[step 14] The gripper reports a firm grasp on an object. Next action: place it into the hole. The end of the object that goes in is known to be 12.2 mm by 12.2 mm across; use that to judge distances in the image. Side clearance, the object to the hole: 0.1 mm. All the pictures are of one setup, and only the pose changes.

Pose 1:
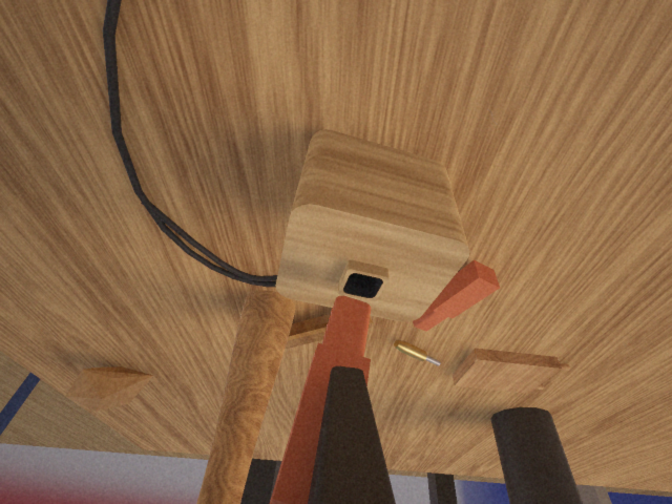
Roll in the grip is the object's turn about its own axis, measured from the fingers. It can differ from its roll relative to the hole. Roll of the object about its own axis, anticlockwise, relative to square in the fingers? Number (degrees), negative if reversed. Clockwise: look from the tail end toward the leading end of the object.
0
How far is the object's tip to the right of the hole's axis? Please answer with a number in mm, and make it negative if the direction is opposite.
-3.8
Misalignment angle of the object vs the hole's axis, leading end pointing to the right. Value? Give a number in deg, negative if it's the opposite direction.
7
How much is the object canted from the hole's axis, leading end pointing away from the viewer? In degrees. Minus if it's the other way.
9
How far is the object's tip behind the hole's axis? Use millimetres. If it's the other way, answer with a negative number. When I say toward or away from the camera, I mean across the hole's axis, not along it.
1.1
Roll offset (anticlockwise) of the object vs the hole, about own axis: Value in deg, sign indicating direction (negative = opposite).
2

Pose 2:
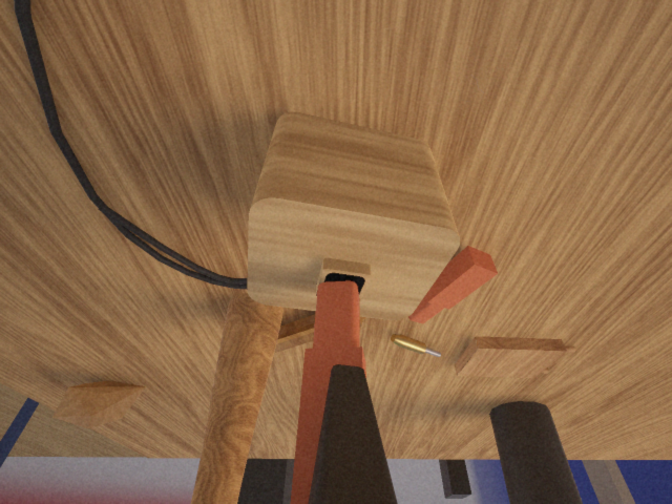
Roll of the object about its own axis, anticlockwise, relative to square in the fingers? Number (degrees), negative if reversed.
20
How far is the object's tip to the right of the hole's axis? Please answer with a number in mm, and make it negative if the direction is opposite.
-1.2
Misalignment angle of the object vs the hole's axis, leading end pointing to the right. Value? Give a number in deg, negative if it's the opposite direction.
1
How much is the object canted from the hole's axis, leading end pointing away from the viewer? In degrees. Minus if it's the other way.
-5
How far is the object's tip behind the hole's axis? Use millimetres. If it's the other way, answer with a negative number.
1.6
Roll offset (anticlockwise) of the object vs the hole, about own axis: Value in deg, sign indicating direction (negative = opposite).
20

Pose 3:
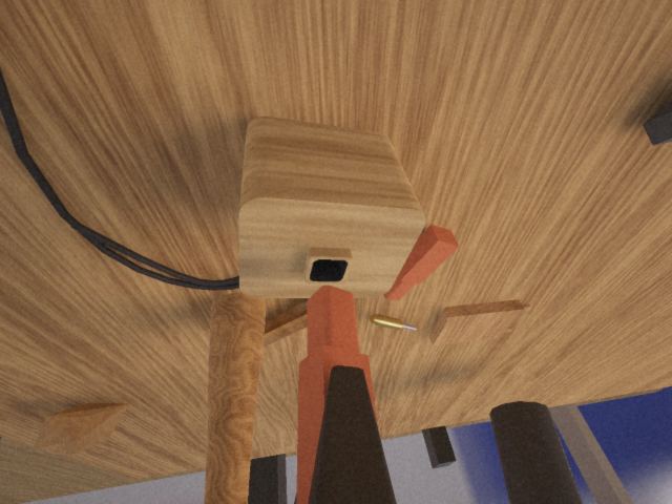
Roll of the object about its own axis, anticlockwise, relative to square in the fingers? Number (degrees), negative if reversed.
-22
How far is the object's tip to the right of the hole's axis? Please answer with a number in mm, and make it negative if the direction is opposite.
-0.8
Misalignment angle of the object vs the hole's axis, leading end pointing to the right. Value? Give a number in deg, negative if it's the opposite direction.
4
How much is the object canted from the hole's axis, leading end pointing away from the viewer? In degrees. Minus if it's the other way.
1
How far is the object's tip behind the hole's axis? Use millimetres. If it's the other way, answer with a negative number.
-1.3
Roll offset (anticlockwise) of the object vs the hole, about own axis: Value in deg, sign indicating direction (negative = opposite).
-22

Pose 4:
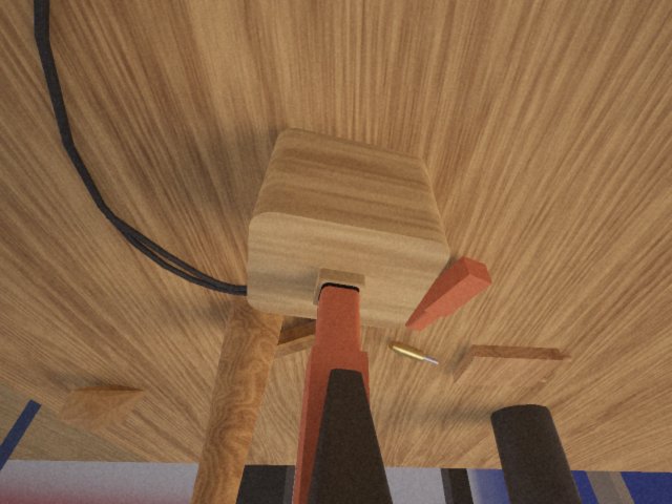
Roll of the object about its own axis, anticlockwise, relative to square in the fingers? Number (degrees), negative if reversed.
0
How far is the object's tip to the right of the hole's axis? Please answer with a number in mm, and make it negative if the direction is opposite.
0.0
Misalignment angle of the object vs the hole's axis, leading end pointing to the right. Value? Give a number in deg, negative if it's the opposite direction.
0
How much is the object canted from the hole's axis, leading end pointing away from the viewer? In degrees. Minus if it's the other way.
0
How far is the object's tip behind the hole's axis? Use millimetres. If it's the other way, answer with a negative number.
0.0
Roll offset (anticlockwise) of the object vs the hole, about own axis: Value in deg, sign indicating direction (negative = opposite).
0

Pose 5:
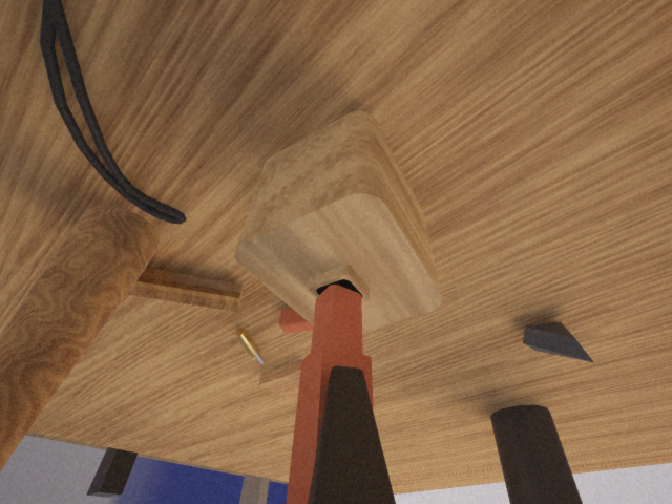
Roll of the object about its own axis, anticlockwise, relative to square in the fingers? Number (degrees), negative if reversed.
-19
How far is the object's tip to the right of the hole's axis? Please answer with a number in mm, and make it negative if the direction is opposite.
-0.4
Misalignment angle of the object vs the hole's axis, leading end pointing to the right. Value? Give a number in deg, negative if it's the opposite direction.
0
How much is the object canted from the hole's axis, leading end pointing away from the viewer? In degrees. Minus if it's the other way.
0
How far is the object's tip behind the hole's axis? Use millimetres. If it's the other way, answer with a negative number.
1.4
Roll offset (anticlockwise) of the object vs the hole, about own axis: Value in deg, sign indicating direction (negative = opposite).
28

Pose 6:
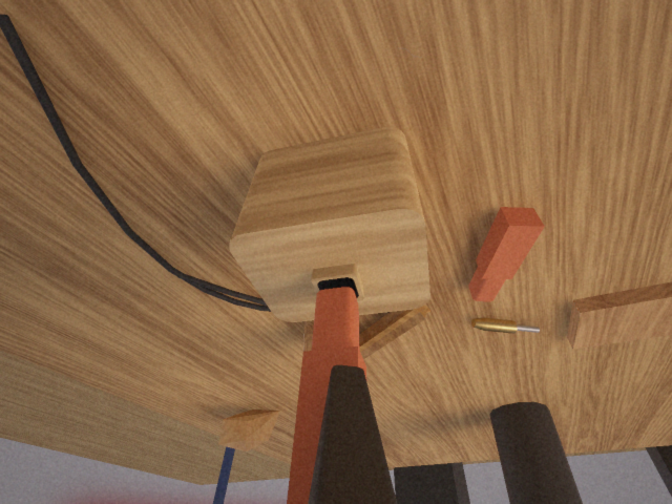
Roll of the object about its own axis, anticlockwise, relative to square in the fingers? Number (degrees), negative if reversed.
26
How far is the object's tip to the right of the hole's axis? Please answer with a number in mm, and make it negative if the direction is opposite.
0.0
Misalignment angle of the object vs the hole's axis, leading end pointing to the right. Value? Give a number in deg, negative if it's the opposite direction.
0
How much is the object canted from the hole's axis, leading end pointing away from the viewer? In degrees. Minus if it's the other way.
0
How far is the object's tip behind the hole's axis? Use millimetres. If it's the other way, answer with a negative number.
-0.1
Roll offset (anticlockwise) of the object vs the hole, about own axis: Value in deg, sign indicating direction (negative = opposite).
0

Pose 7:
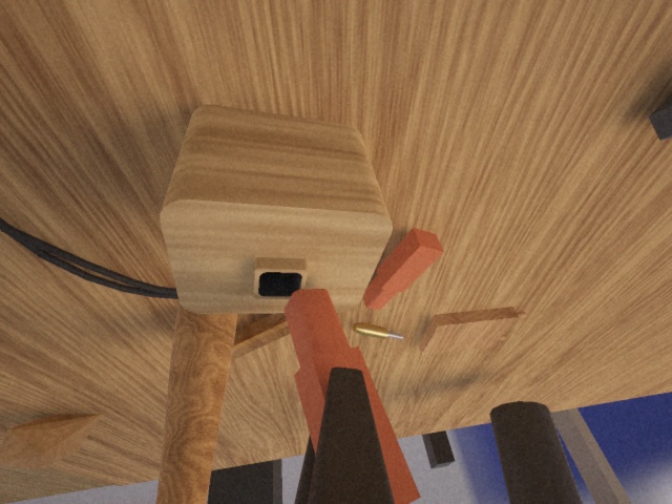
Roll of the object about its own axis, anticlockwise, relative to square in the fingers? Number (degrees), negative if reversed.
-13
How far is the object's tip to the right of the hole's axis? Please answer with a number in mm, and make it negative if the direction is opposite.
7.5
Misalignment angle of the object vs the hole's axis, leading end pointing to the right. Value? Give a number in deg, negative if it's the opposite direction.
-12
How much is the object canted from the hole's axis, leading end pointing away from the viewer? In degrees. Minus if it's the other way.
-2
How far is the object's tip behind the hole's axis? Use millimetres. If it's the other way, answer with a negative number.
6.9
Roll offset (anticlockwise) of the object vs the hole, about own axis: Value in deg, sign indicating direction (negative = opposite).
-13

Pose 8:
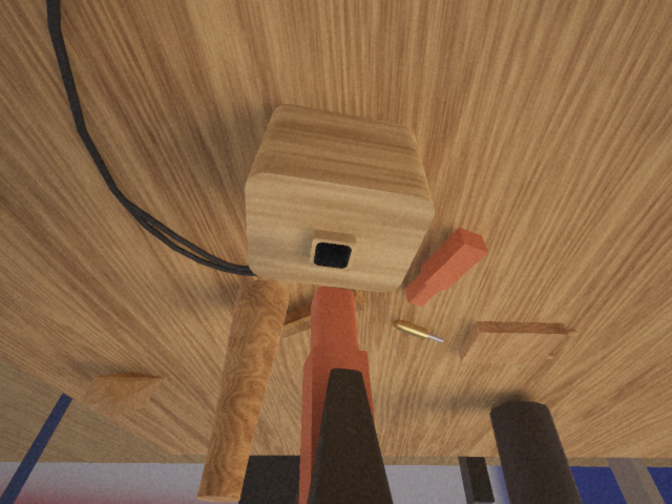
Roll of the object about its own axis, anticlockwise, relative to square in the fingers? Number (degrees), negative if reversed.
-4
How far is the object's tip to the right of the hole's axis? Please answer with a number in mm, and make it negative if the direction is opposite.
0.7
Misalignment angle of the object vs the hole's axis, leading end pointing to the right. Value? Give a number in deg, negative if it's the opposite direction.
-4
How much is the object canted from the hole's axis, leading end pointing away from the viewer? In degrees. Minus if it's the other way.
-1
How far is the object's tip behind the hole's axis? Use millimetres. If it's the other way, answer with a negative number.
3.5
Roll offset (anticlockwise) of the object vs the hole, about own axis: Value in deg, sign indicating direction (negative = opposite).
-7
